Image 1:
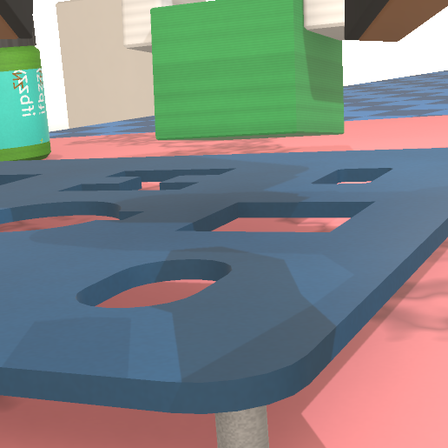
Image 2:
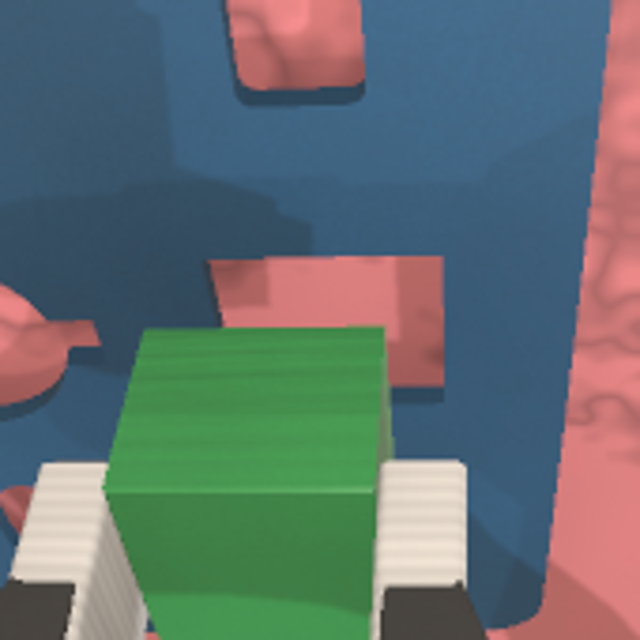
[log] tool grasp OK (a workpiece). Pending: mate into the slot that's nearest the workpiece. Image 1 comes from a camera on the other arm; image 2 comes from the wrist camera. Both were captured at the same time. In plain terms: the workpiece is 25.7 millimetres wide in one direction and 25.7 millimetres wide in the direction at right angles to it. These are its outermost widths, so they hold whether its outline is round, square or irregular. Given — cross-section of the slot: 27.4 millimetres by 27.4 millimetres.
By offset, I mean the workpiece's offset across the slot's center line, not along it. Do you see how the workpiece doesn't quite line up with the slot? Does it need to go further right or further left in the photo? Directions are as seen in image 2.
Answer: It needs to go further right.

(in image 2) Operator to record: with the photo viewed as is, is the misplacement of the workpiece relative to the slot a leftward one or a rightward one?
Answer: Leftward

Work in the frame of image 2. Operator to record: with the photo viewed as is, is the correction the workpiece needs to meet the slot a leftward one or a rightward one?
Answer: Rightward

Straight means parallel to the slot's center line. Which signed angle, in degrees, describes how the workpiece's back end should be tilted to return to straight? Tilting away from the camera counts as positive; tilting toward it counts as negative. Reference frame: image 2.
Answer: +6.8°

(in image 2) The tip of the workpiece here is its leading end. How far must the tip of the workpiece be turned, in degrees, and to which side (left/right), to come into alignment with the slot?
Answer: 1.7 degrees, left

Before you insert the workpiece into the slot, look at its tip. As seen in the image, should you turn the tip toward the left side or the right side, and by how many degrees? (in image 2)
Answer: The left side, 1.7 degrees

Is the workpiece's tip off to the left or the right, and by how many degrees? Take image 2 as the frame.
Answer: The right, 1.7°

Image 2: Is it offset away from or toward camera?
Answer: Toward
